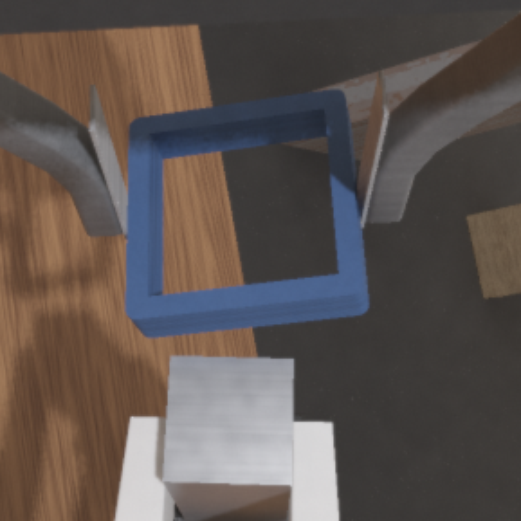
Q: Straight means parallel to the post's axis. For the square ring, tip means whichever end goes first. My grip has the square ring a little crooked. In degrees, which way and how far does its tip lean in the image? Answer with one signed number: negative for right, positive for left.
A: -10°
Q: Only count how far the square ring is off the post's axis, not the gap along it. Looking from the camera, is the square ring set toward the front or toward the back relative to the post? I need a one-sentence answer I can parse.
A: It is set toward the back.
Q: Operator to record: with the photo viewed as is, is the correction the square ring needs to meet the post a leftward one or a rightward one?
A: Leftward
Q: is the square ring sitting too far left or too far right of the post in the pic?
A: too far right
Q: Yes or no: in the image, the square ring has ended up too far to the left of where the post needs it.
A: No
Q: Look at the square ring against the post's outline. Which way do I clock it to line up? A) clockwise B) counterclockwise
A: A
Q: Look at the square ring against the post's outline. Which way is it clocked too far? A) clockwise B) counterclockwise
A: B
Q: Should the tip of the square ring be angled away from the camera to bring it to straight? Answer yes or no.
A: yes
